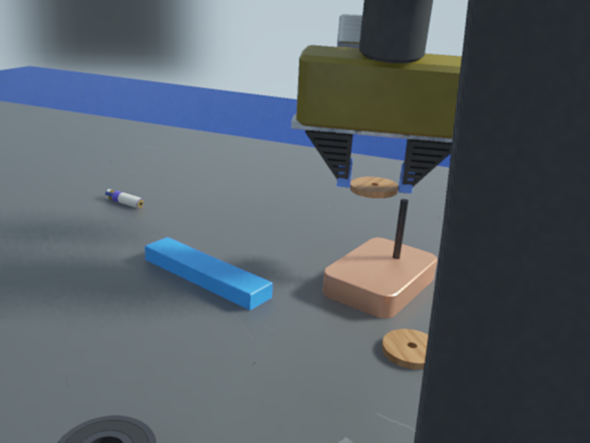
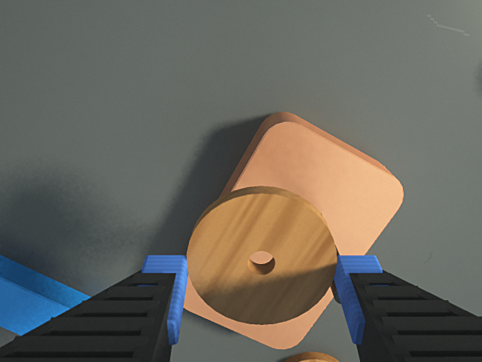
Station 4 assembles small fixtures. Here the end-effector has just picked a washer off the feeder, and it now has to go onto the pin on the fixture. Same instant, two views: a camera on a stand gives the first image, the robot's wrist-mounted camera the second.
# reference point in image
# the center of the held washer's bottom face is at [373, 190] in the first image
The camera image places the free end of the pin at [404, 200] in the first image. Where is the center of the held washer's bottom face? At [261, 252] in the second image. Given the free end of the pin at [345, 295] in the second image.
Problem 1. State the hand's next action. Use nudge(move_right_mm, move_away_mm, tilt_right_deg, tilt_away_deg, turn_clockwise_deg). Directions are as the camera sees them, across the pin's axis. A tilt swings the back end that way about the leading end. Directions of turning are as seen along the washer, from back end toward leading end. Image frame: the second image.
nudge(18.7, 19.5, 2, 0, 0)

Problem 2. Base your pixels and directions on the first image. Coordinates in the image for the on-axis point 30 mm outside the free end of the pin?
[410, 162]

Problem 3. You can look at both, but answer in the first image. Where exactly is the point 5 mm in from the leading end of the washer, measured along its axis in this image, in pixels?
[374, 184]

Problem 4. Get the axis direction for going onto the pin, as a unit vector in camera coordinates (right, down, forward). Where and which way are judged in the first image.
[-0.06, 0.92, 0.39]

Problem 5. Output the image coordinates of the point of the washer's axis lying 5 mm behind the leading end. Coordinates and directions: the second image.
[261, 262]

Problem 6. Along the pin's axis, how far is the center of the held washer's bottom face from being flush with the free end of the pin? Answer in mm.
0.7 mm

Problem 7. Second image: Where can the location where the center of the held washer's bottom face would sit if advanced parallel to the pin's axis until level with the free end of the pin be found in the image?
[260, 251]

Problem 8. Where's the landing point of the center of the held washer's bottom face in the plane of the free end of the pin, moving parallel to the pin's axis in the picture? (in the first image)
[373, 191]

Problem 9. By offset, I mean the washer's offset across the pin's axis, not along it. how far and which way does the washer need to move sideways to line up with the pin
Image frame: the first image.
24.3 mm right

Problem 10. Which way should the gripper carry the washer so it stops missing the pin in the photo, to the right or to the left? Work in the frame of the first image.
It should carry it to the right.
